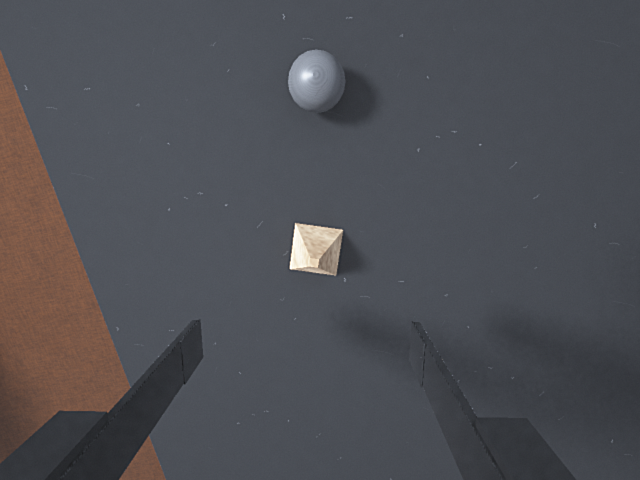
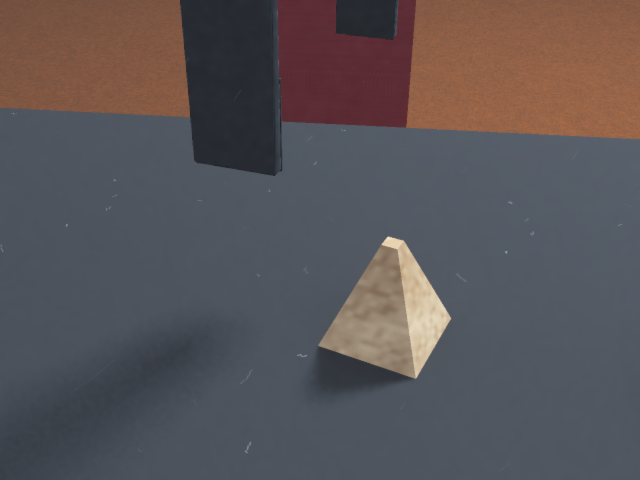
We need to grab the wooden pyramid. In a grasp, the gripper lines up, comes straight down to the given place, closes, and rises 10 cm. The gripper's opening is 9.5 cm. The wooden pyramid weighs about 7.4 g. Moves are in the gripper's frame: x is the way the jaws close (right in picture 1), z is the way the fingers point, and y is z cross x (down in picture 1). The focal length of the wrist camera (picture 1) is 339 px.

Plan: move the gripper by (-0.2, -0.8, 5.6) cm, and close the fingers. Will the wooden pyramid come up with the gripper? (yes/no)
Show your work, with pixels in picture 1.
Open fingertips: (231, 283) and (386, 284)
Their height above the table: 1.8 cm
Way in: clear.
The fingers overlap it by 0.3 cm from their tips.
They meet a corner or a slope.
That's too steep for friction to hold.
Answer: no

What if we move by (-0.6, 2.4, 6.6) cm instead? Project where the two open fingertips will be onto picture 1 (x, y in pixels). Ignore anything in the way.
(231, 323) and (375, 324)

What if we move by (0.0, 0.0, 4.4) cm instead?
(229, 301) and (391, 303)

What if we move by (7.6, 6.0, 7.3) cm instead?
(353, 367) and (491, 369)

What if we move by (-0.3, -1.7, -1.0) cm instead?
(184, 312) and (411, 314)
